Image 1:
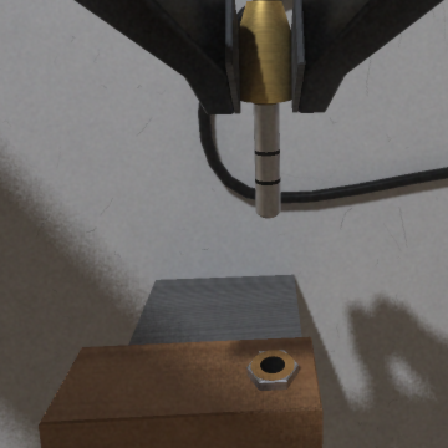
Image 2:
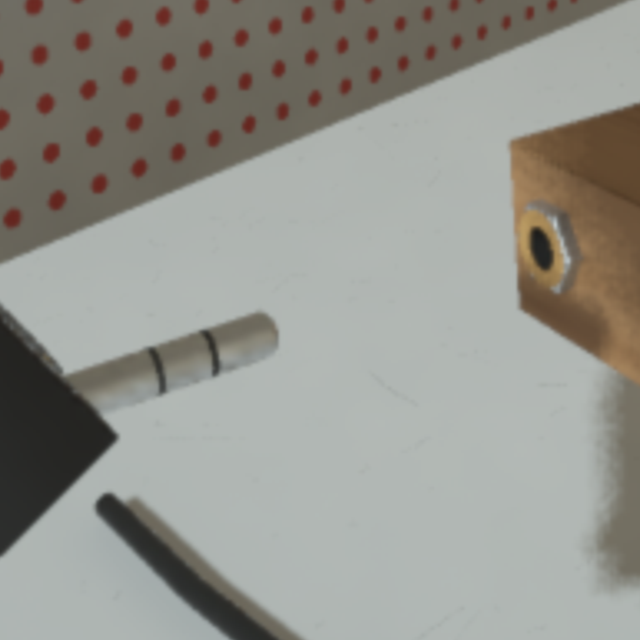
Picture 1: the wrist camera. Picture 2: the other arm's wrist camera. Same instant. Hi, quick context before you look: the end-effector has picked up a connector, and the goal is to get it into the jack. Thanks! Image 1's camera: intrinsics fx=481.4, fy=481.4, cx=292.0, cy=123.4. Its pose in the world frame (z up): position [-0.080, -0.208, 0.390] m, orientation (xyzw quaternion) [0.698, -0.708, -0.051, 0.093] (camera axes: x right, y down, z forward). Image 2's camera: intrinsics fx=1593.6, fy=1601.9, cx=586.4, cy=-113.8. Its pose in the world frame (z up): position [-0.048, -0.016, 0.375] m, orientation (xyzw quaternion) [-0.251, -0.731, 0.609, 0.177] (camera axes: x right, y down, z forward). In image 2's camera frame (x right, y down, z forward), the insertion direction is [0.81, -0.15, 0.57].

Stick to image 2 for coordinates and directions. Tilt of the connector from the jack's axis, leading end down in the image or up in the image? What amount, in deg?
0 degrees
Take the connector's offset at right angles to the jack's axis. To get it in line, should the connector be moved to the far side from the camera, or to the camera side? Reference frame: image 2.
To the far side from the camera, 1.0 mm.
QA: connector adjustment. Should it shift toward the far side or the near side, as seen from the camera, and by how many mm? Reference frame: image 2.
Far side, 1.0 mm
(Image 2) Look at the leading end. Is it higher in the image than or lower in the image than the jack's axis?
Higher
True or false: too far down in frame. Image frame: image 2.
False
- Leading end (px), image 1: x=268, y=214
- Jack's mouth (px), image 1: x=272, y=364
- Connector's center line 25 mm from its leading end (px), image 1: x=266, y=119
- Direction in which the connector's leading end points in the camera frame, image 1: [0.01, 0.98, 0.20]
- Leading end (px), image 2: x=272, y=331
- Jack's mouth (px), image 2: x=541, y=248
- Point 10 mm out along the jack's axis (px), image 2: x=486, y=267
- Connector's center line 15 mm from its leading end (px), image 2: x=167, y=367
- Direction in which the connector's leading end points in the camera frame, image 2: [0.81, -0.15, 0.57]
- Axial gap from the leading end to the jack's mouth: 44.9 mm
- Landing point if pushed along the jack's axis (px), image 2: x=542, y=241
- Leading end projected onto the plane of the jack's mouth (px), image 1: x=271, y=368
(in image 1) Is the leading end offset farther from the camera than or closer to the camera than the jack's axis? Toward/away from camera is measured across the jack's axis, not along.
Closer
